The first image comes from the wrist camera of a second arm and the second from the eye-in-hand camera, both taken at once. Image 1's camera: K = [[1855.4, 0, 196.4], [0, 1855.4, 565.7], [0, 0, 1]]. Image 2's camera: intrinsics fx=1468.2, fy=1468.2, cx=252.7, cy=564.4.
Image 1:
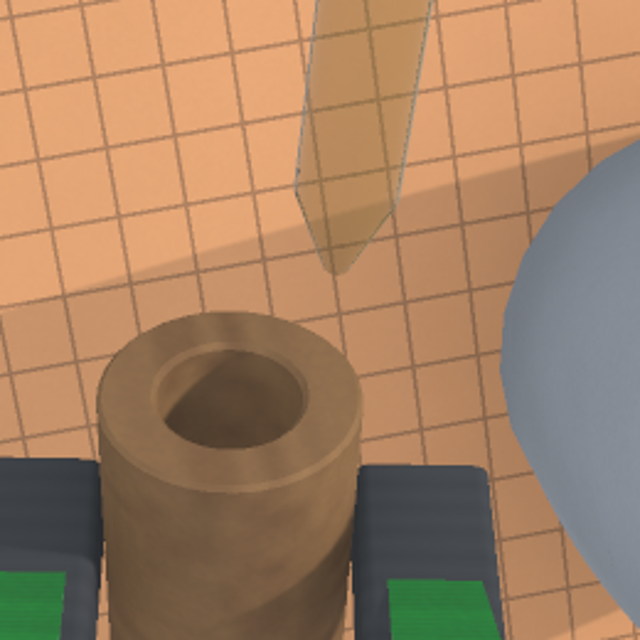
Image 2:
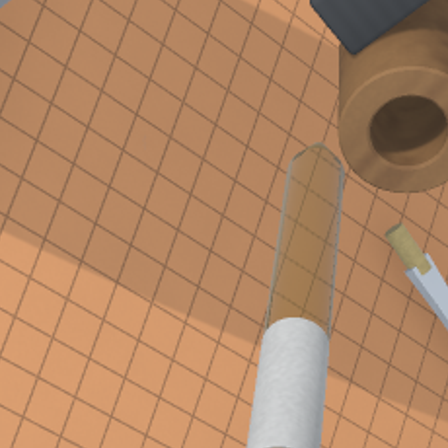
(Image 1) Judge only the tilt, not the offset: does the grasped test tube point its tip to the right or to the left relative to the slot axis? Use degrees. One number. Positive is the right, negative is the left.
-4

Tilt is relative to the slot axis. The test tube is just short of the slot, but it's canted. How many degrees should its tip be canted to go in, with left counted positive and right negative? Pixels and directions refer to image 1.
-4°
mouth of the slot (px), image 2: [409, 133]
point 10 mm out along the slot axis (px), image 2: [410, 170]
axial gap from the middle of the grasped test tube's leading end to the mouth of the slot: 4.4 mm

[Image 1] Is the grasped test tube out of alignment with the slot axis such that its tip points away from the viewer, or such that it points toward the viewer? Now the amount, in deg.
0°
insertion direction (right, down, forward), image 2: [0.05, -0.73, 0.68]
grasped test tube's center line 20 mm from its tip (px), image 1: [367, 44]
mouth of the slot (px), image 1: [229, 394]
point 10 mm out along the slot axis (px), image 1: [230, 292]
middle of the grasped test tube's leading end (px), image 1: [335, 267]
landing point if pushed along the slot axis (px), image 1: [332, 310]
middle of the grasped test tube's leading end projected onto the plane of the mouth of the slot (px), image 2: [319, 132]

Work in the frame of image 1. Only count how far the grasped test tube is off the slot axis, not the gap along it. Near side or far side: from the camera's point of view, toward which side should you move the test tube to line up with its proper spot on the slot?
Near side

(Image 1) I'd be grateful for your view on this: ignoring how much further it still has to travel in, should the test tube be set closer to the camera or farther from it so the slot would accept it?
closer
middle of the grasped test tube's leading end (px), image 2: [318, 148]
